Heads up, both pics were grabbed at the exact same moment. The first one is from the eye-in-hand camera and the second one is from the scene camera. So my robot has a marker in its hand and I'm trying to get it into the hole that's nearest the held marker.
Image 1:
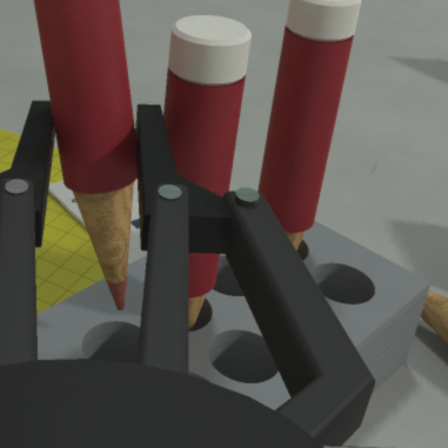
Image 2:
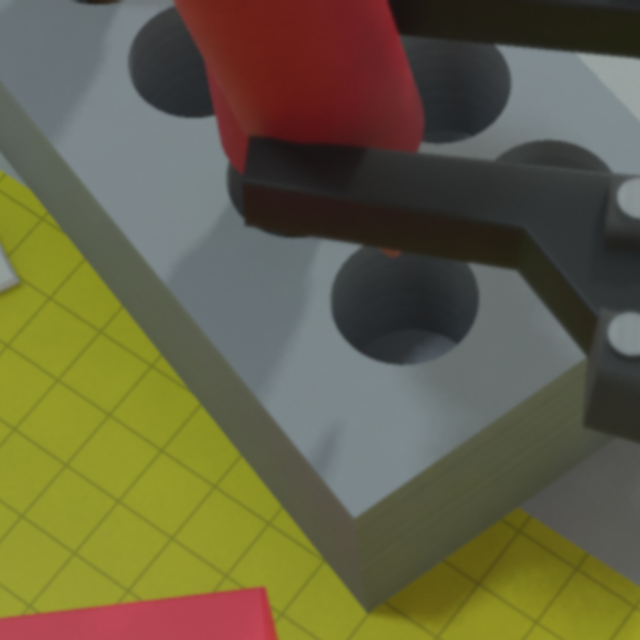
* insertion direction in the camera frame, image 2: [0.04, 0.43, 0.90]
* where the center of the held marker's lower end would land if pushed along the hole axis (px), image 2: x=397, y=298
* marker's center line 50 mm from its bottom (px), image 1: x=95, y=132
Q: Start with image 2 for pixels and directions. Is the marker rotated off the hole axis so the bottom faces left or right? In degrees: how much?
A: right, 7.3 degrees
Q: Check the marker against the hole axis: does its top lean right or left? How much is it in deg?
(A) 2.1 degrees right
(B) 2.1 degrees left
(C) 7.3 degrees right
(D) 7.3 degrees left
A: D
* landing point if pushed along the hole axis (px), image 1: x=118, y=343
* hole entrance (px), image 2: x=404, y=298
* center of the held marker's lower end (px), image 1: x=120, y=308
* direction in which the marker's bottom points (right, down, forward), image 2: [0.15, 0.28, 0.95]
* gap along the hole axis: 12 mm
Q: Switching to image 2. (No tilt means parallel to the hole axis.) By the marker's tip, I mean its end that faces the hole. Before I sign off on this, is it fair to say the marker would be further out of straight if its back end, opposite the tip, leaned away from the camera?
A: No
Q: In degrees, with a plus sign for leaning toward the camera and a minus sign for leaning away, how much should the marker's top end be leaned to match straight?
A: -8.8°
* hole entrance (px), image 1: x=118, y=346
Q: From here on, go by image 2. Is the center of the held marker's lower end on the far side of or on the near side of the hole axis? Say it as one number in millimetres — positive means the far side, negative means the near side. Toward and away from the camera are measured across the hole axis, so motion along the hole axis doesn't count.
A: 0
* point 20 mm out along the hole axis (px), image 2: x=398, y=219
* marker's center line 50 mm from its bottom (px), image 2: x=319, y=83
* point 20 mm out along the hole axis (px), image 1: x=122, y=287
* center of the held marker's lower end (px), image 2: x=393, y=250
